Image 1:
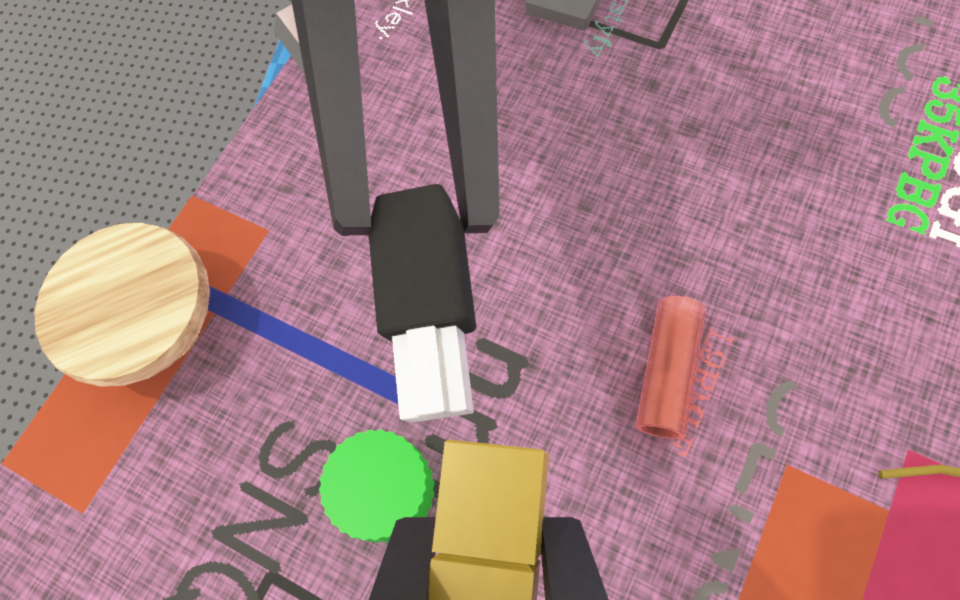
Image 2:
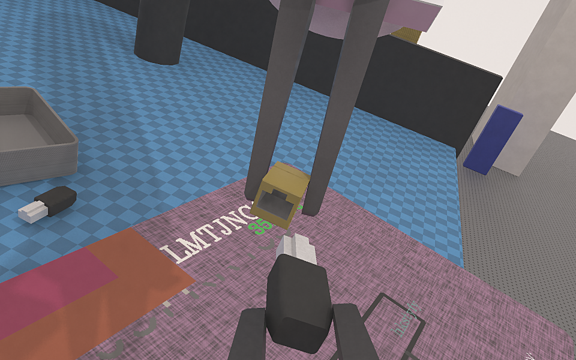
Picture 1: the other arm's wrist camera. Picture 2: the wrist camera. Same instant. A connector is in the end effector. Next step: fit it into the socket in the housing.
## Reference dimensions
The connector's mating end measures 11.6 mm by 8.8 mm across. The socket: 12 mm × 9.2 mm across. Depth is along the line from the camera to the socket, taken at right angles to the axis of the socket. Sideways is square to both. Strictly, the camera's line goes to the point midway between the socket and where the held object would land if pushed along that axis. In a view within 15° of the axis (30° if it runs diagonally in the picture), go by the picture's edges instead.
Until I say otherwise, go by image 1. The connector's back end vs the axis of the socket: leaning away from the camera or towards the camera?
Away
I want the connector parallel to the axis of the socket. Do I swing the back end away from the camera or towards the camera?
Towards
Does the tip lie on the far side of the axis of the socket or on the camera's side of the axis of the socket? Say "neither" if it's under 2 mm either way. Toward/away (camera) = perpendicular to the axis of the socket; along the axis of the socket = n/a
Far side
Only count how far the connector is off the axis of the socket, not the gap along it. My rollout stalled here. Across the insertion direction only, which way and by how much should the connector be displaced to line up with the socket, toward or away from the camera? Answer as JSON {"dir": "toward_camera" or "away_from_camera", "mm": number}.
{"dir": "toward_camera", "mm": 11.5}
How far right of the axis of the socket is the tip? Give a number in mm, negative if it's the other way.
-10.7
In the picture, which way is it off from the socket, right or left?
left
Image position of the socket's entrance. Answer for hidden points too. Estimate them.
[499, 446]
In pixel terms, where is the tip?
[437, 416]
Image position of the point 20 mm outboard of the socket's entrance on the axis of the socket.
[512, 322]
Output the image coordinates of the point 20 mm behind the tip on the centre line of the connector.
[425, 306]
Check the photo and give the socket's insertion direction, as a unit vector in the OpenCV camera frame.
[-0.11, 0.97, -0.22]
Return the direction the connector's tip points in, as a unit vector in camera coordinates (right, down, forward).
[0.13, 0.96, -0.25]
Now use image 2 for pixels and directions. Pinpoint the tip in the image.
[295, 247]
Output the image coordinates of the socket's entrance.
[274, 205]
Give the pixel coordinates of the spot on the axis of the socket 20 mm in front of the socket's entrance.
[259, 230]
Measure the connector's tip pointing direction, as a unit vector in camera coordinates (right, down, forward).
[-0.02, -0.41, 0.91]
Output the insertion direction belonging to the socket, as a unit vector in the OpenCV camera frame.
[0.20, -0.33, 0.92]
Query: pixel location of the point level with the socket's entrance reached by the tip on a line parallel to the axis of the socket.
[297, 242]
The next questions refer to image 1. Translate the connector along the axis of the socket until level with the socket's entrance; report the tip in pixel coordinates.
[434, 441]
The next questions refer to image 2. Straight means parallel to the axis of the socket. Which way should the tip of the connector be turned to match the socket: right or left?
Right
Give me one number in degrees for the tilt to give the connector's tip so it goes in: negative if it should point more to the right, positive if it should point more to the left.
-13.4°
